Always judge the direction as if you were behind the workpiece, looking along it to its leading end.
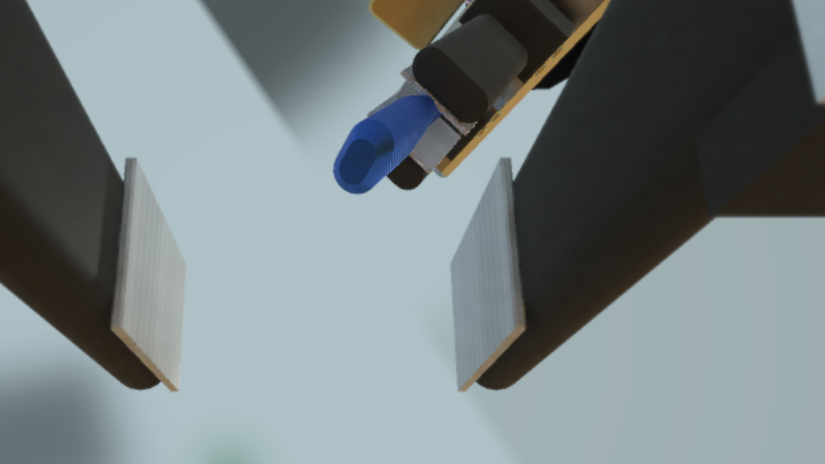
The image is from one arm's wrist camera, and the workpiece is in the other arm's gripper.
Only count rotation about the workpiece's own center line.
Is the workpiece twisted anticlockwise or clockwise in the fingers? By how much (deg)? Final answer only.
Clockwise, 10 degrees
